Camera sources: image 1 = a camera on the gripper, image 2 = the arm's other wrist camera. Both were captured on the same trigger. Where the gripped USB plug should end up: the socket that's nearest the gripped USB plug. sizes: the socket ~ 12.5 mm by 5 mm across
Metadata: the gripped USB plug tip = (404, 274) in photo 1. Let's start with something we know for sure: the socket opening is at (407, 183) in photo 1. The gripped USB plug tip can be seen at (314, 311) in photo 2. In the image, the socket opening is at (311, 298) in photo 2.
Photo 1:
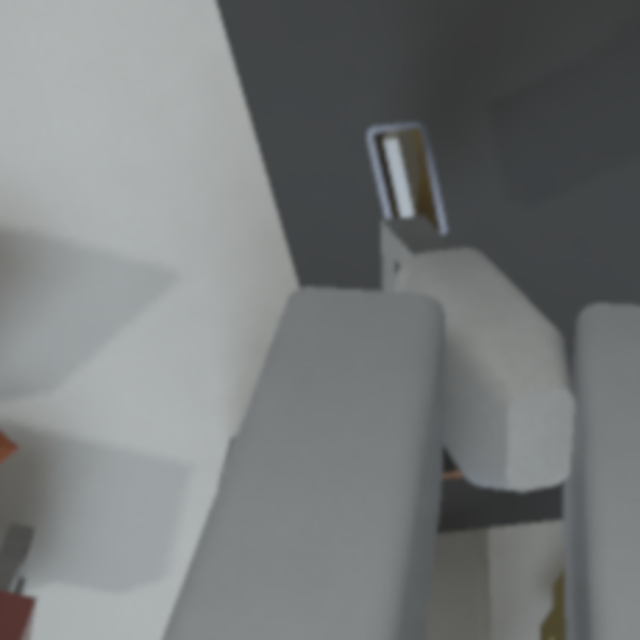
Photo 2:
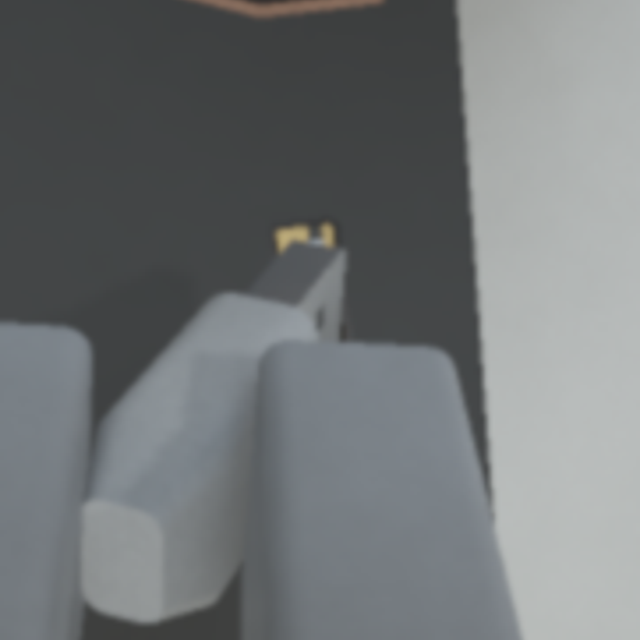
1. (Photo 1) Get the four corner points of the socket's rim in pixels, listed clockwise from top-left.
(371, 132), (420, 126), (441, 232), (396, 237)

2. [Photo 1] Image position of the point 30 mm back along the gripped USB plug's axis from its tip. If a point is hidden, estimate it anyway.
(511, 404)

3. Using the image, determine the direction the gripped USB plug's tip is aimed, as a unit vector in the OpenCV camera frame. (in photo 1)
[-0.41, -0.45, 0.79]

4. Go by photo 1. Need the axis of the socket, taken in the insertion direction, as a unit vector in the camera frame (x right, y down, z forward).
[-0.06, -0.64, 0.77]

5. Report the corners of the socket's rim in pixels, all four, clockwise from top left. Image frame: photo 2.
(275, 230), (333, 224), (347, 362), (291, 369)

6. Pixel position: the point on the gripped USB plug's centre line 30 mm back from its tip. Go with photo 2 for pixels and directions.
(162, 508)

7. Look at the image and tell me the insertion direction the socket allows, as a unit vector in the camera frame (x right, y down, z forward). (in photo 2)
[-0.03, -0.41, 0.91]

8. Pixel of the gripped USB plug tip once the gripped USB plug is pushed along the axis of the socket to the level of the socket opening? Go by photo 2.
(309, 266)

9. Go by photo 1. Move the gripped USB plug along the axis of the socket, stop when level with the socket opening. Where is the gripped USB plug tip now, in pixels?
(411, 207)

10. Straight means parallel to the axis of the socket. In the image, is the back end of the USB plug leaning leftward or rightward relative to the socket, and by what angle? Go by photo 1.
Rightward, 19°

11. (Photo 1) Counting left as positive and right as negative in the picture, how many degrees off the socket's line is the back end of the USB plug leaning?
-19°

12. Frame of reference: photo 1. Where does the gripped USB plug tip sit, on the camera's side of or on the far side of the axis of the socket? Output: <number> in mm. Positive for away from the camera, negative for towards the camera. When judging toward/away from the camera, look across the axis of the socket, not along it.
2.8

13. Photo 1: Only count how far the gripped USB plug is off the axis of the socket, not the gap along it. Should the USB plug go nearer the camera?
Yes

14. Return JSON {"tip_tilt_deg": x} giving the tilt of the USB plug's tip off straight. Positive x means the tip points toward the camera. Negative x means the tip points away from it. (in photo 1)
{"tip_tilt_deg": -14}

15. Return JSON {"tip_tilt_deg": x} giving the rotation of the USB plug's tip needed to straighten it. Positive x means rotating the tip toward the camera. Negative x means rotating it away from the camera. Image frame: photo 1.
{"tip_tilt_deg": 14}

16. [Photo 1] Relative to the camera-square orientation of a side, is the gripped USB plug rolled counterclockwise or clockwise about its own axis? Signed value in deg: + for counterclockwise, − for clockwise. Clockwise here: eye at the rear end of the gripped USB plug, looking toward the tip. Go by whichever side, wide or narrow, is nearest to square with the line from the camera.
-35

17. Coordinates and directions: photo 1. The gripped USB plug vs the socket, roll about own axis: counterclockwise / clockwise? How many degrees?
Clockwise, 11°
